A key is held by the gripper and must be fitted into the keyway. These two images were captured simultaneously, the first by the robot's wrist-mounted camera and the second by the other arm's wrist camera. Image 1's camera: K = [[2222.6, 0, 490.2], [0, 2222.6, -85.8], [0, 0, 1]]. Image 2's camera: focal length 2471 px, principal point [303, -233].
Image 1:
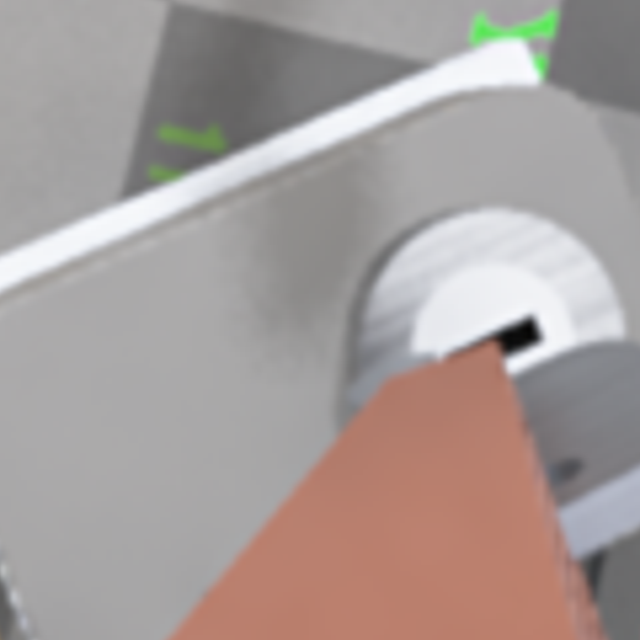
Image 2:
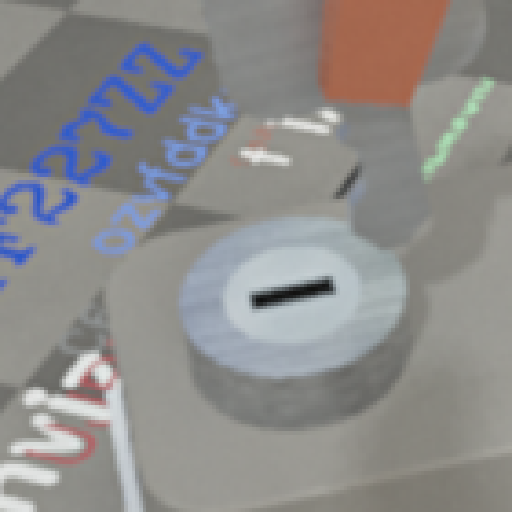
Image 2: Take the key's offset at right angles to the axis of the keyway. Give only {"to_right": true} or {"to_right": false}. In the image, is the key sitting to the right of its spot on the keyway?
{"to_right": true}
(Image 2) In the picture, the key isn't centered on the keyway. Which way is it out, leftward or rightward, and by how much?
Rightward, 11.3 mm
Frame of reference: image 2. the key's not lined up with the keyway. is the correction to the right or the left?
to the left
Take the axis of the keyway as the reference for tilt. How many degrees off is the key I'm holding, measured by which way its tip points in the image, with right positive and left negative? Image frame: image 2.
5°
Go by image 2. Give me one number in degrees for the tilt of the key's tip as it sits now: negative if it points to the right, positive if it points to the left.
-5°
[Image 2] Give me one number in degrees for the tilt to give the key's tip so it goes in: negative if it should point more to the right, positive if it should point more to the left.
+5°
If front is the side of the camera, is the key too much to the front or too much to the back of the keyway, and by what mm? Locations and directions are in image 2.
Too much to the front, 1.4 mm.
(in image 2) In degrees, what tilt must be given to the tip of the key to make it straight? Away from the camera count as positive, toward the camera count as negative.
+7°
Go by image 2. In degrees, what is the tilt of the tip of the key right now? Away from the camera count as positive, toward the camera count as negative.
-7°
